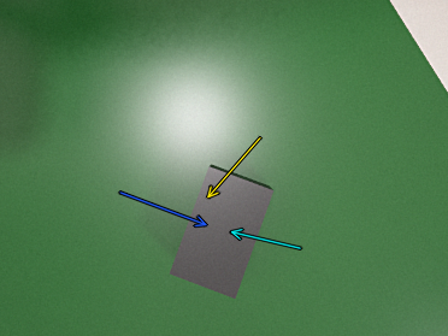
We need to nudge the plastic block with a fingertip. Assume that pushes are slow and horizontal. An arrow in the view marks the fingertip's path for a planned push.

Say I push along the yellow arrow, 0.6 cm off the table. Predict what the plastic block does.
It slides, and turns counterclockwise by about 15° (seen from above).
